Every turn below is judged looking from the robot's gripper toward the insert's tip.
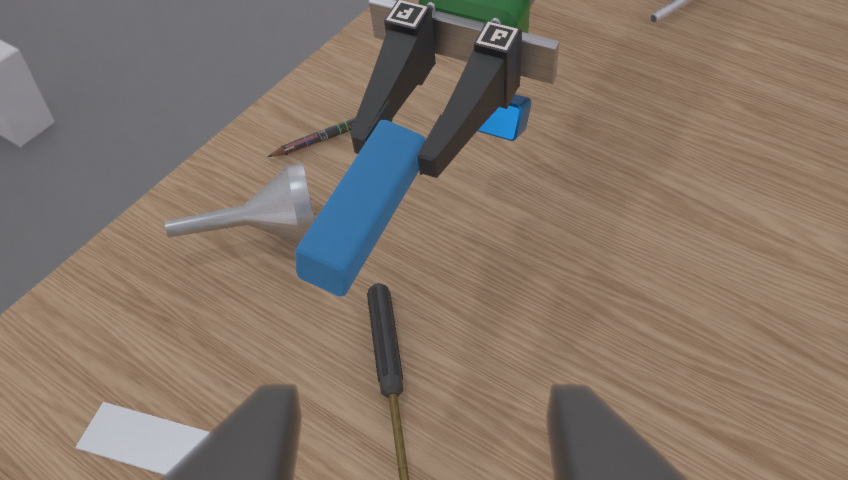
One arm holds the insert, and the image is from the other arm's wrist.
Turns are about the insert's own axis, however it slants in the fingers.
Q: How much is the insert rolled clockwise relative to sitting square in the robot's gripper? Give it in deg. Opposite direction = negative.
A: -9
